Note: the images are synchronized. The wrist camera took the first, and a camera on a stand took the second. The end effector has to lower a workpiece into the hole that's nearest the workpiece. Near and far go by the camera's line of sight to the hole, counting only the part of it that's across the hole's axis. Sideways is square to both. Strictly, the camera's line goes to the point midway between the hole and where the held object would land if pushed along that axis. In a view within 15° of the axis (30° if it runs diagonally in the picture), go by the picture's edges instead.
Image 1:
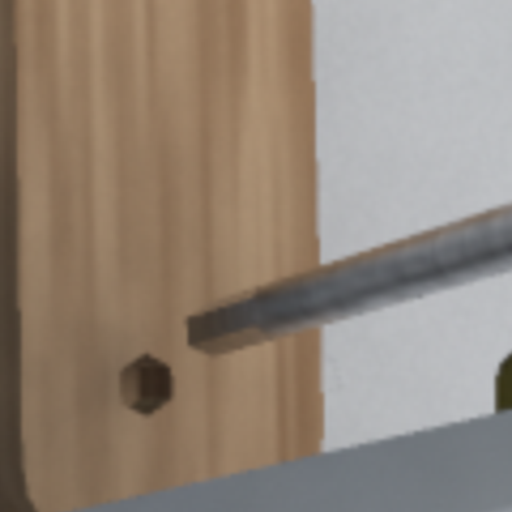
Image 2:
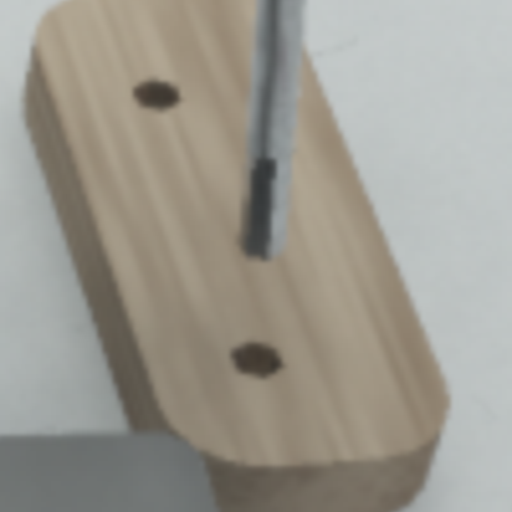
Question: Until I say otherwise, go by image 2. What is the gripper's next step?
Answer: Tilt the workpiece's tail end 8.2° right and 3.8° towards the camera, pivoting on its leading end. Shift the workpiece 1.9 mm right and 3.1 mm towards the camera. Then push it straight in.
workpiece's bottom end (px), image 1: (208, 330)
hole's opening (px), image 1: (146, 384)
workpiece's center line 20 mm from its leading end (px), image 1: (356, 285)
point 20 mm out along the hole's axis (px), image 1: (312, 382)
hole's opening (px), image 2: (256, 359)
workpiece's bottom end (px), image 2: (261, 249)
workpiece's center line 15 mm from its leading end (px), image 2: (273, 91)
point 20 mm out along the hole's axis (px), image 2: (308, 170)
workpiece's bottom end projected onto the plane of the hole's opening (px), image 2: (239, 329)
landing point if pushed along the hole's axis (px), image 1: (139, 333)
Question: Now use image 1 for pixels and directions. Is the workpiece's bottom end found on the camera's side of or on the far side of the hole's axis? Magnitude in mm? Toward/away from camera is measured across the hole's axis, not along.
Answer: 0.5 mm to the camera's side
